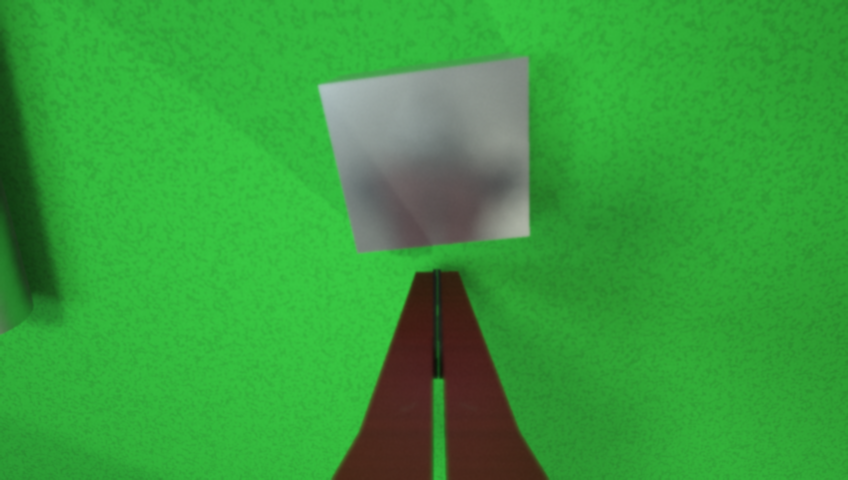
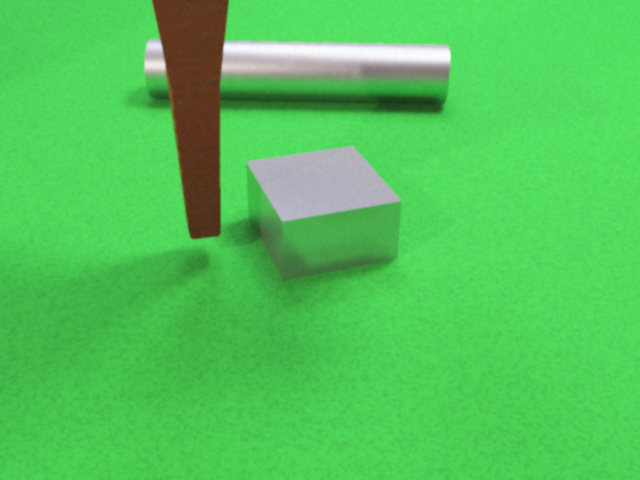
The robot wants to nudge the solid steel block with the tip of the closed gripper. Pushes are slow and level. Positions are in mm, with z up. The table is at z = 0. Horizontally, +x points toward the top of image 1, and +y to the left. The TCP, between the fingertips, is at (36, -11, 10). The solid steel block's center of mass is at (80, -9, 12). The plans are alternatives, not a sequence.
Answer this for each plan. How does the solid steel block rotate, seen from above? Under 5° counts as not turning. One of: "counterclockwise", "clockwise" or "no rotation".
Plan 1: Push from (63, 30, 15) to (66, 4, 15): counterclockwise
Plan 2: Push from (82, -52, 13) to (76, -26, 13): clockwise
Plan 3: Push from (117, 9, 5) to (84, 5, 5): counterclockwise
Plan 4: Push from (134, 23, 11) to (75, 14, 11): counterclockwise
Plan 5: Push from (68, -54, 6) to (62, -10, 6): clockwise
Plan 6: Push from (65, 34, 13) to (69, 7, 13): counterclockwise
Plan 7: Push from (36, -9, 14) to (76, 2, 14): clockwise
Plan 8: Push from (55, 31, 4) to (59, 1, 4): counterclockwise
